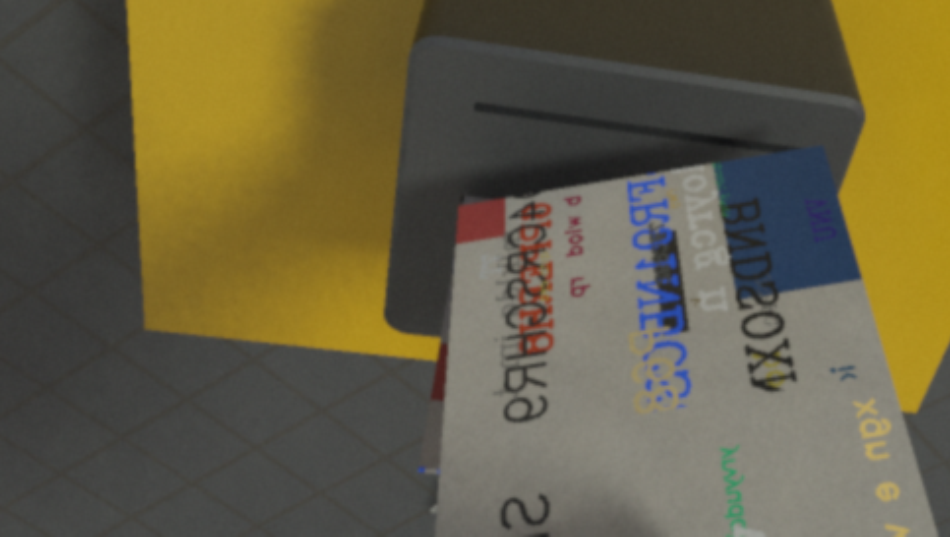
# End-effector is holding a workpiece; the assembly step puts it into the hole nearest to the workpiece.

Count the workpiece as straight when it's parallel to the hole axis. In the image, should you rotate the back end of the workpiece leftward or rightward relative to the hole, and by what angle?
Leftward, 3°
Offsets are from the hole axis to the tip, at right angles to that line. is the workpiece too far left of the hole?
yes
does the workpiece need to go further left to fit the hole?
no
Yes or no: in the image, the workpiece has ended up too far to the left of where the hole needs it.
Yes
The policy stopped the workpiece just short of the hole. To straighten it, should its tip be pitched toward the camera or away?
Its tip should be pitched away from the camera.
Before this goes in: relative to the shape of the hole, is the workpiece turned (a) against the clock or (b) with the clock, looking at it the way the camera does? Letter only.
a
